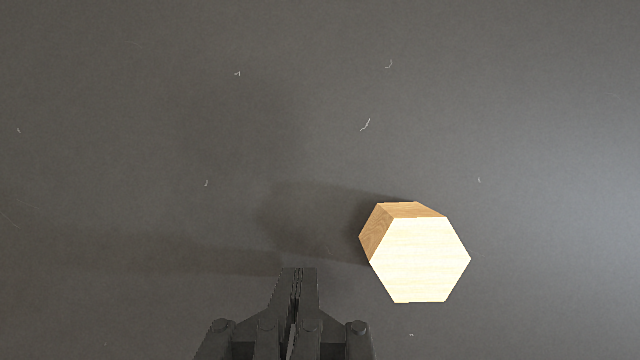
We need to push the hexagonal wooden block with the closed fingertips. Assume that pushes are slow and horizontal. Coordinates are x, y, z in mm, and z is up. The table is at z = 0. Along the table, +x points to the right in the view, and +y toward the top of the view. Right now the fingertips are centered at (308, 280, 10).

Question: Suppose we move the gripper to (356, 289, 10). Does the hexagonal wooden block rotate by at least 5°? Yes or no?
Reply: Yes

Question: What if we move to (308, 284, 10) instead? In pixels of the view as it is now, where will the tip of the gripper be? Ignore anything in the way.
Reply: (299, 271)
